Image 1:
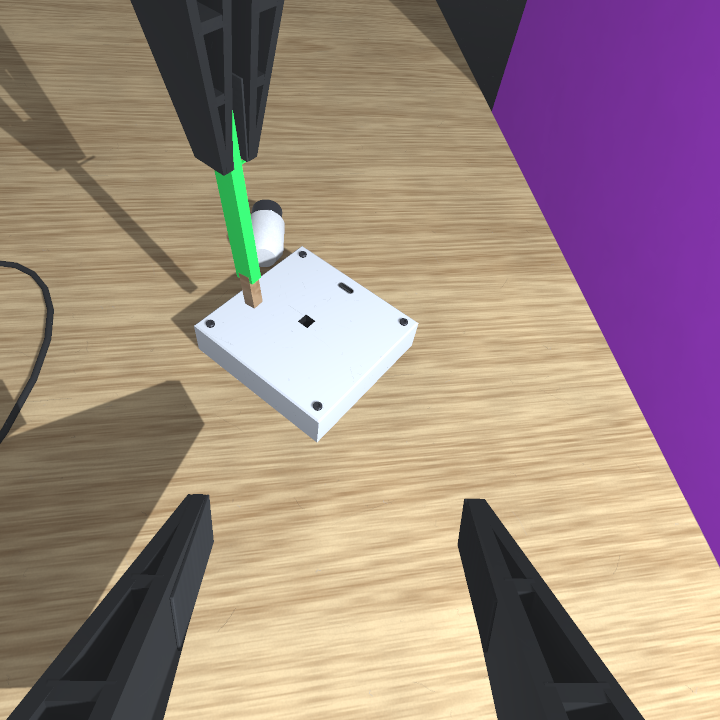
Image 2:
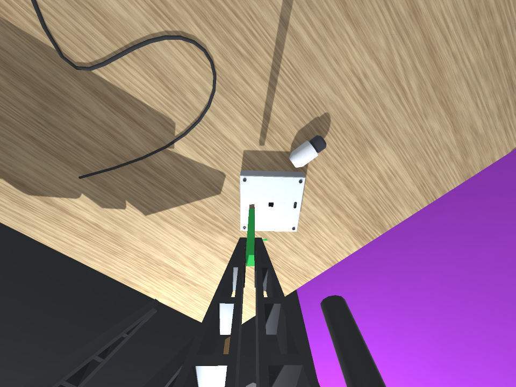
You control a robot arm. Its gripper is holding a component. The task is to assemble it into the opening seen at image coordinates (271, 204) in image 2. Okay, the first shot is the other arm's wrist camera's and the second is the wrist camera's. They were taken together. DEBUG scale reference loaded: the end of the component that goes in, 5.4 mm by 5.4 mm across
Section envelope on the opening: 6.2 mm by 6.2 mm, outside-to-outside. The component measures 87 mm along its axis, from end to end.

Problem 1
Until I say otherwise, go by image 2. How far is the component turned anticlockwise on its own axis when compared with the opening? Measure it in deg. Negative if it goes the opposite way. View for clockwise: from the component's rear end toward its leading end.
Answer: 3.9
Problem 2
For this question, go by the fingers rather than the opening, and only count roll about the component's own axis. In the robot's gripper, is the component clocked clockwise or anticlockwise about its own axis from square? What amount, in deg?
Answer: anticlockwise, 3.8°
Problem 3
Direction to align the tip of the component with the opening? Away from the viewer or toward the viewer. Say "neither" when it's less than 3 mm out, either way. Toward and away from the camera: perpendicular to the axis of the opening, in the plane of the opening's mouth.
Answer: away
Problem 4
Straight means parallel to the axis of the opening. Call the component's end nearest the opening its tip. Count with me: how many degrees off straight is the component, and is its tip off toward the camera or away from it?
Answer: 6.5 degrees, away from the camera.
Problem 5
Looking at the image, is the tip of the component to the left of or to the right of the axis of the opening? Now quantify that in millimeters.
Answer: left, 22 mm
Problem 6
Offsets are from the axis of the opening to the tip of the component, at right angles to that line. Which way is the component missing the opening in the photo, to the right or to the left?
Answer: It's missing it to the left.
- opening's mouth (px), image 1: [306, 321]
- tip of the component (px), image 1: [253, 302]
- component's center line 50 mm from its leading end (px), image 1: [235, 206]
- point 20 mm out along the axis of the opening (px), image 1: [307, 293]
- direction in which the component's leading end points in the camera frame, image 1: [-0.01, 0.63, 0.78]
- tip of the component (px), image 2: [252, 206]
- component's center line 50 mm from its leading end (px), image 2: [251, 230]
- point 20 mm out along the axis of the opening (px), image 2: [272, 213]
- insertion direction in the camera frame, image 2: [-0.02, -0.43, 0.90]
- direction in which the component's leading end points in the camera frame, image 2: [-0.02, -0.32, 0.95]
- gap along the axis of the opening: 25 mm
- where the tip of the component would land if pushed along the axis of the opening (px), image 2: [252, 196]
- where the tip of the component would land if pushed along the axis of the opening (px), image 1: [256, 337]
